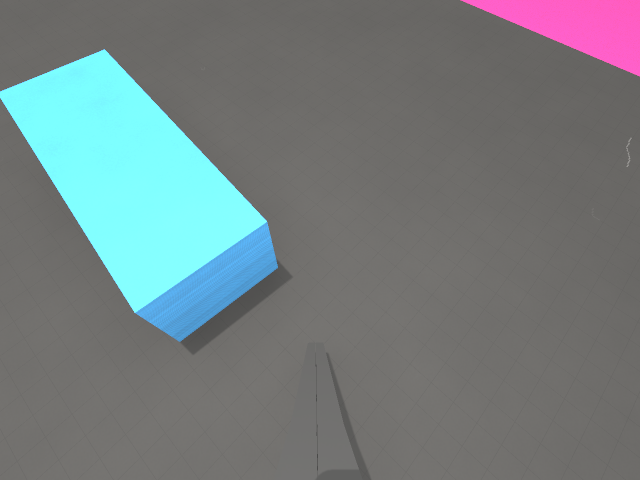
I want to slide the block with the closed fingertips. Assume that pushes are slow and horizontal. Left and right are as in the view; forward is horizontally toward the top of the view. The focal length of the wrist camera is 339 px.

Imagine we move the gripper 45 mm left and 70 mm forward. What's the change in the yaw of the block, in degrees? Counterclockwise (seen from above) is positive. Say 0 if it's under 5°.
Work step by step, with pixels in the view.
The push goes from [315, 353] to [230, 215].
In the view, it goes mostly up.
The center of mass is at [138, 180]. Projected to the push's height, it's at [150, 197].
The push's line passes right of the center of mass.
Pushing up, right of the center of mass, turns it counterclockwise.
Answer: 11

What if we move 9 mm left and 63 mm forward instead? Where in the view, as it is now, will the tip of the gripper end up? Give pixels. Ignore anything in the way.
[299, 227]
